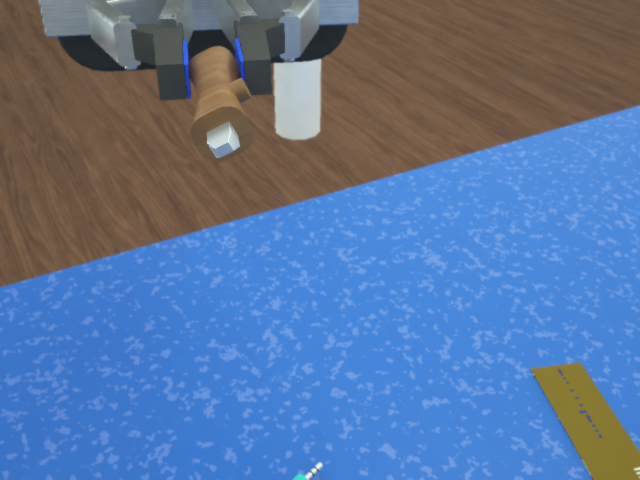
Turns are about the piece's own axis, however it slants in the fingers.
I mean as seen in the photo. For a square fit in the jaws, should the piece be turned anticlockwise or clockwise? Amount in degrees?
25 degrees clockwise
